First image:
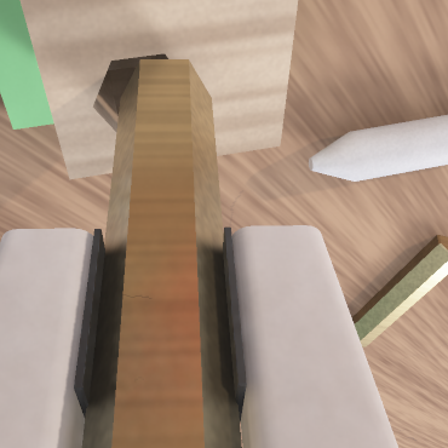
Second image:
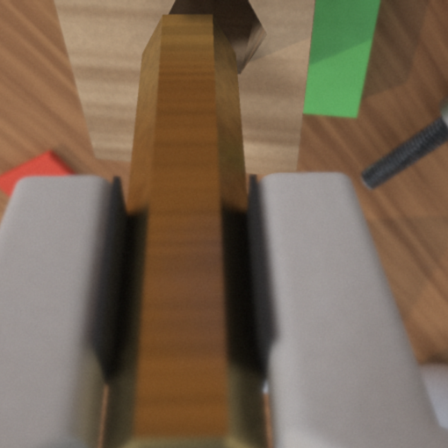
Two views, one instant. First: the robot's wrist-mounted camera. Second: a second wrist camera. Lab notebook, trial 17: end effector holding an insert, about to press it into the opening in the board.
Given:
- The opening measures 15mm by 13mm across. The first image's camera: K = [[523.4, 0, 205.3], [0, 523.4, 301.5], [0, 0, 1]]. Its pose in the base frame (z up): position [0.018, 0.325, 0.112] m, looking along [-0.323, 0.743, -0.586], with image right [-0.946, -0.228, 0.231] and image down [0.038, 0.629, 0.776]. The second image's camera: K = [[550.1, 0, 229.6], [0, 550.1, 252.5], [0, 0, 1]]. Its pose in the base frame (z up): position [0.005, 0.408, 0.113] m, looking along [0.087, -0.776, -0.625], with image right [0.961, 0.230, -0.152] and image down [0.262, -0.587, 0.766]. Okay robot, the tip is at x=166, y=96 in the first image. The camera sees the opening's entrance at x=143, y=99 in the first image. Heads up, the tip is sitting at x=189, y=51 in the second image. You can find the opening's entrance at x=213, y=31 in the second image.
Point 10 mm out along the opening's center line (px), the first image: x=154, y=139
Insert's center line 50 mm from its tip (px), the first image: x=162, y=418
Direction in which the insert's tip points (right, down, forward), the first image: [-0.04, -0.79, 0.62]
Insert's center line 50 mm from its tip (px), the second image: x=185, y=386
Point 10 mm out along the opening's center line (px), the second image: x=200, y=71
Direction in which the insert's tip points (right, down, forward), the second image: [-0.04, -0.79, 0.62]
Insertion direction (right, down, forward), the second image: [0.15, -0.77, 0.62]
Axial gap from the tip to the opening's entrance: 2.7 mm
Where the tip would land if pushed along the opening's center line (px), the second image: x=193, y=41
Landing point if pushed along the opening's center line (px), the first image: x=162, y=86

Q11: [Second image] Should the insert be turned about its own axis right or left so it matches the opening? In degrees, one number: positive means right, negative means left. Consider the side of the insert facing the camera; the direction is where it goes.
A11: -2

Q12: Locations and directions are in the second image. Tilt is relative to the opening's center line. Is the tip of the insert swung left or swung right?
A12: It's swung left.

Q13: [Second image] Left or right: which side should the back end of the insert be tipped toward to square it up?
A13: Left

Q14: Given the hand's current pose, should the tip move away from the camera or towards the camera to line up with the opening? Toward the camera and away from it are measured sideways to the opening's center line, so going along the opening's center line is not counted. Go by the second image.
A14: Towards

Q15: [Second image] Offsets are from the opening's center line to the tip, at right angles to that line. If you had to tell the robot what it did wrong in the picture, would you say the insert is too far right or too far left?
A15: I'd say it's too far left.

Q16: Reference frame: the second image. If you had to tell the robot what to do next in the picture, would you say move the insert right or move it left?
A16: I'd say move it right.
